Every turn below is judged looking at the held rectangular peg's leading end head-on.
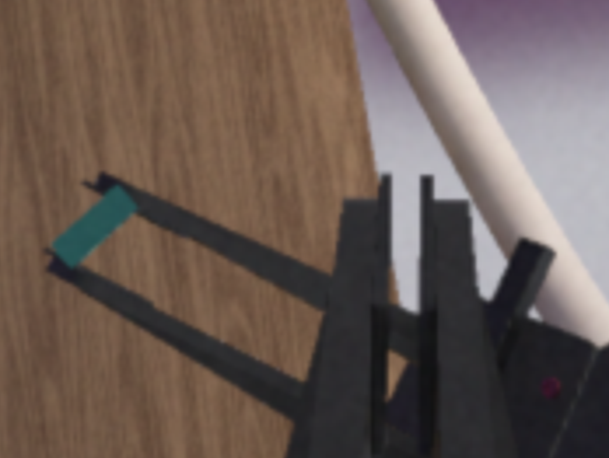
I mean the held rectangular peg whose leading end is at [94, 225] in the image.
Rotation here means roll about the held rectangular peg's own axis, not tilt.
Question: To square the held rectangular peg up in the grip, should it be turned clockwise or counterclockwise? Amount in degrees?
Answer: counterclockwise, 20 degrees
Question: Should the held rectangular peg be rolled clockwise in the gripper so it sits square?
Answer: no
